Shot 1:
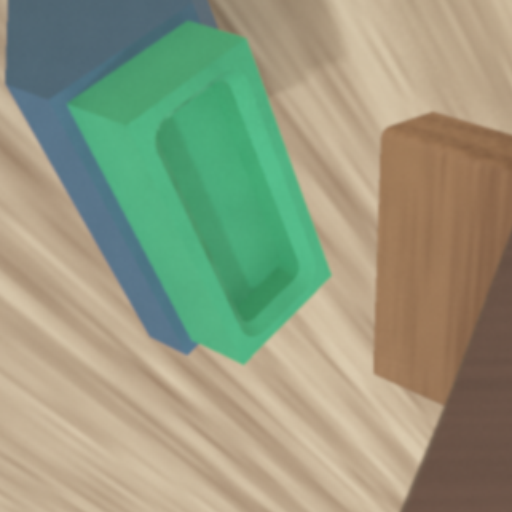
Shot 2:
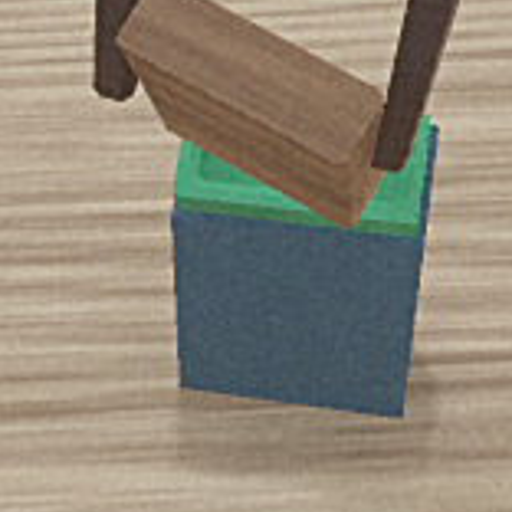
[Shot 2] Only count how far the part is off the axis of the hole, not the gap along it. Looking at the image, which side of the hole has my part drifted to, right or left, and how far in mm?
Left, 5.0 mm
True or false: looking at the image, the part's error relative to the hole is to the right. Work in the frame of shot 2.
False
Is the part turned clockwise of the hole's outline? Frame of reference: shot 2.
Yes.
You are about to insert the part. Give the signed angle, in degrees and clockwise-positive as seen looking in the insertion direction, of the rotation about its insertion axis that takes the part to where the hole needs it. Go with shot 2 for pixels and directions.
-22.4°
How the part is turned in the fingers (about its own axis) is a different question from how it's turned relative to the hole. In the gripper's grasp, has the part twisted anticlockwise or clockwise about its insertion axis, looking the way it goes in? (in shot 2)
Clockwise
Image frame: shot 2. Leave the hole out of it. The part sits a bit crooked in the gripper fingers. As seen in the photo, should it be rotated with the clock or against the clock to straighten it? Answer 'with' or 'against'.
against
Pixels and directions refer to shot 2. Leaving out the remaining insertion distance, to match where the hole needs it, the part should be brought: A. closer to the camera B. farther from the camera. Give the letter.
B
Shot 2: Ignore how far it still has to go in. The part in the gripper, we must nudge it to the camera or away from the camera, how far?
Away from the camera, 5.2 mm.
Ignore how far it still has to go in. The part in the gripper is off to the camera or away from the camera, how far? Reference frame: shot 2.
To the camera, 5.2 mm.
